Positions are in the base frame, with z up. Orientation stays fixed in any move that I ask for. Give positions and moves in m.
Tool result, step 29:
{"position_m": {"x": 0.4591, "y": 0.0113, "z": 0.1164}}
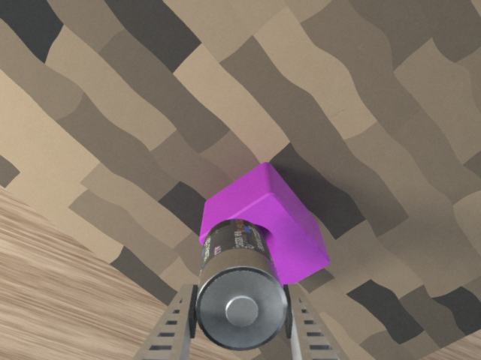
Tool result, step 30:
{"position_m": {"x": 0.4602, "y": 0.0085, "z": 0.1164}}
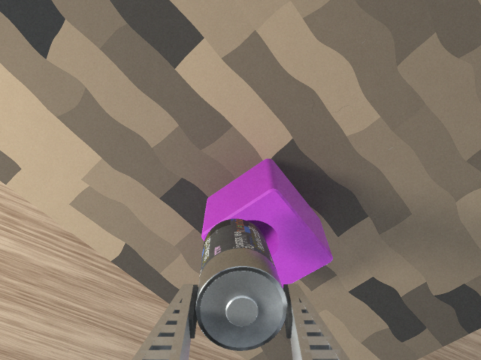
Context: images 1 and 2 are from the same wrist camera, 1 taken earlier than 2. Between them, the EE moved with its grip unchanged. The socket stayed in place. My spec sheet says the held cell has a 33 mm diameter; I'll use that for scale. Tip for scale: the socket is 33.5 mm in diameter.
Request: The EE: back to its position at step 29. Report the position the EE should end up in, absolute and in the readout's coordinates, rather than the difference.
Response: {"x": 0.4591, "y": 0.0113, "z": 0.1164}
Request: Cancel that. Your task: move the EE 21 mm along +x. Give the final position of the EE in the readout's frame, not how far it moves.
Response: {"x": 0.4812, "y": 0.0085, "z": 0.1164}
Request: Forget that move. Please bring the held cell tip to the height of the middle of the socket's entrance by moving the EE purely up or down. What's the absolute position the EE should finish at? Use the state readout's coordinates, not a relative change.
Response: {"x": 0.4602, "y": 0.0085, "z": 0.0875}
